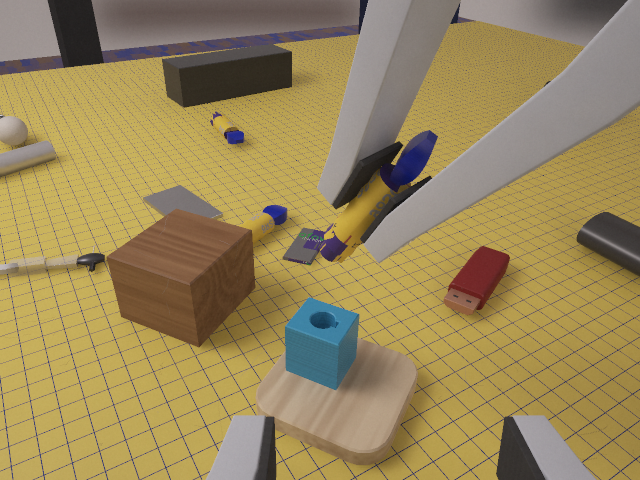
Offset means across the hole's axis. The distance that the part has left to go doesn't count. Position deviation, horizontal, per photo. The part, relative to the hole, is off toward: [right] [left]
Right
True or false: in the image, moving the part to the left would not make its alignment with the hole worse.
True
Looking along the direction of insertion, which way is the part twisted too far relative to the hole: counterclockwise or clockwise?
counterclockwise
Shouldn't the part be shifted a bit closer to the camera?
Yes
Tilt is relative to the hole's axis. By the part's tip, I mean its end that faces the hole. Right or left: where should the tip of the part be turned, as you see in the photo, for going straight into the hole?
right
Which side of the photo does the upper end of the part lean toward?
The right.
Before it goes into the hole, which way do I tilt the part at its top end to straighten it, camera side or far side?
Far side
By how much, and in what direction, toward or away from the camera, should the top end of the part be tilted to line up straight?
14° away from the camera
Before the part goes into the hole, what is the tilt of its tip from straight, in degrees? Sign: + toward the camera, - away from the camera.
-14°
